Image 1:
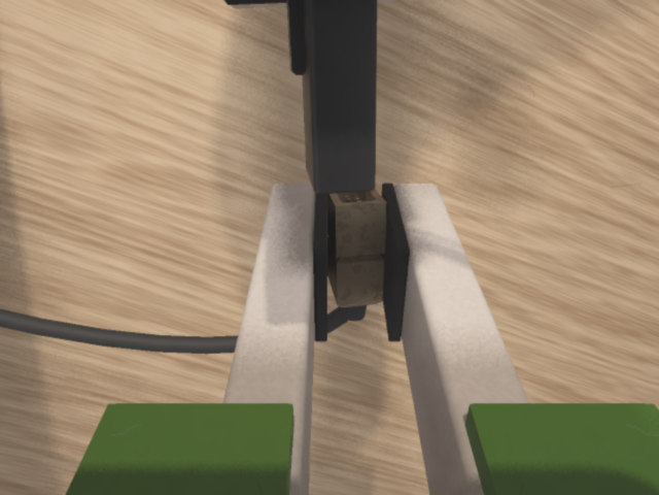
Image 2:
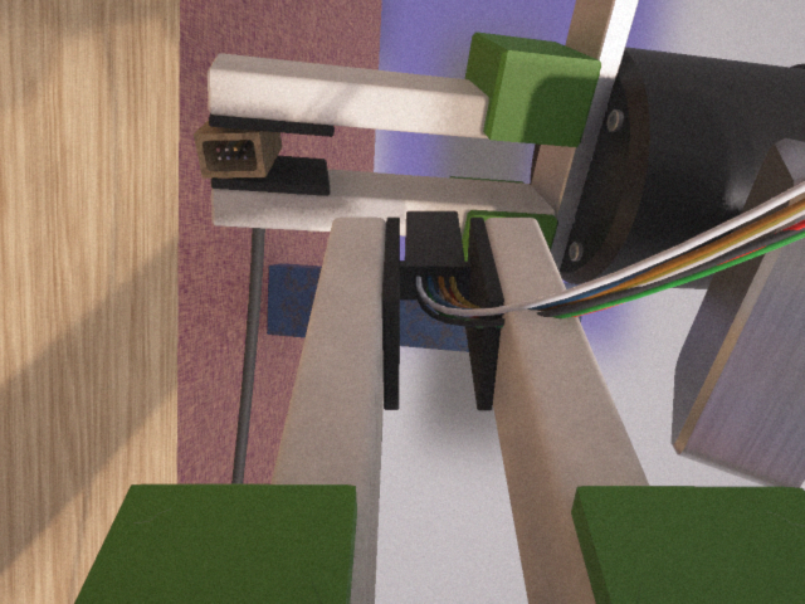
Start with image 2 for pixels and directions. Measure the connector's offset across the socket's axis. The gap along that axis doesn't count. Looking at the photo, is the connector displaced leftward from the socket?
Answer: No
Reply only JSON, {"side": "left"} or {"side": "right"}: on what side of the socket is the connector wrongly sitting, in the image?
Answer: {"side": "right"}
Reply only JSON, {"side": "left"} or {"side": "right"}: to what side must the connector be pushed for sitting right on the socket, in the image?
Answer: {"side": "left"}
